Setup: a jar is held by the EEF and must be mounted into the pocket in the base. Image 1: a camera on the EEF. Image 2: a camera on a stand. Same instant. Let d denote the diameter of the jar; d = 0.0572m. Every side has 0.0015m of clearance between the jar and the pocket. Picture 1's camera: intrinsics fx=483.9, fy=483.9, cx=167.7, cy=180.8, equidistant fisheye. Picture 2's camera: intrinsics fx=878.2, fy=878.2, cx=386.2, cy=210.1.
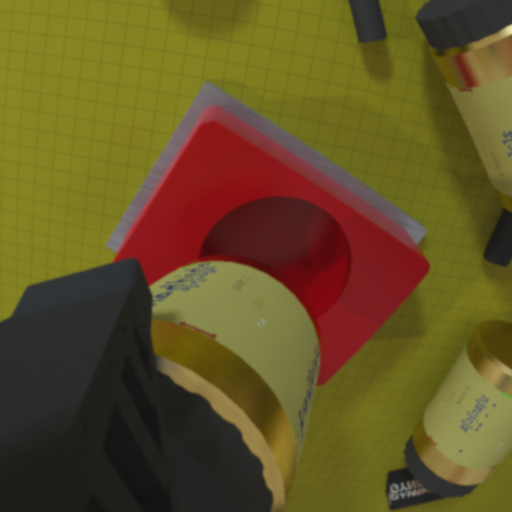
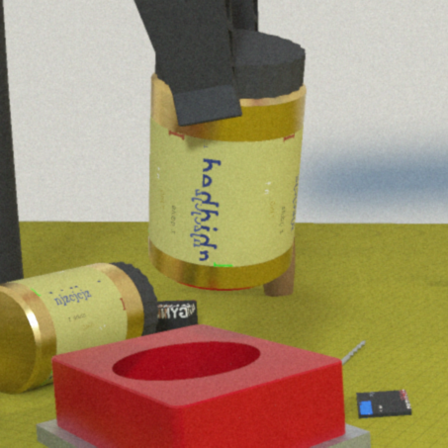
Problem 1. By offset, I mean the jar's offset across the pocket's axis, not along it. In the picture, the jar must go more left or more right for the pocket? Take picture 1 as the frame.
More right

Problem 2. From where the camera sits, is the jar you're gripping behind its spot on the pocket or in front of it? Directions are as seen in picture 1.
Behind

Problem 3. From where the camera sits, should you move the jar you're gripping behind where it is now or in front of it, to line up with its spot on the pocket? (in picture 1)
In front

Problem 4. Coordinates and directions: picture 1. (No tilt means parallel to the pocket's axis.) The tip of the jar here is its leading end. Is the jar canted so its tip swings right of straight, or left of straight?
Right

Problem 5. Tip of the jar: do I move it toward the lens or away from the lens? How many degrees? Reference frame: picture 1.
Toward the lens, 17°

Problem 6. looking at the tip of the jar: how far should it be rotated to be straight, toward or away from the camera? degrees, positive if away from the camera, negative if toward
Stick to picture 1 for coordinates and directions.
-17°
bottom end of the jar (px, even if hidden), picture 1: (230, 341)
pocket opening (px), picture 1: (275, 269)
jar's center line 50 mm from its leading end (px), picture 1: (174, 421)
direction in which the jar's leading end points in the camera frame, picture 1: [0.36, -0.06, 0.93]
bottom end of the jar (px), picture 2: (221, 258)
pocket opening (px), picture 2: (187, 359)
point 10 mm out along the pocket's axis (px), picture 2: (186, 335)
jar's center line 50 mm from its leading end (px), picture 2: (226, 142)
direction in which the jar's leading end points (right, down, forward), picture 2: [-0.12, 0.91, 0.40]
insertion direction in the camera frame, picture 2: [0.05, 0.99, 0.10]
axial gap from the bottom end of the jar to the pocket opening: 41.7 mm
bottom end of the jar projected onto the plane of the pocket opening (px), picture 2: (227, 358)
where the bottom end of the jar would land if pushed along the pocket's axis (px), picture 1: (232, 275)
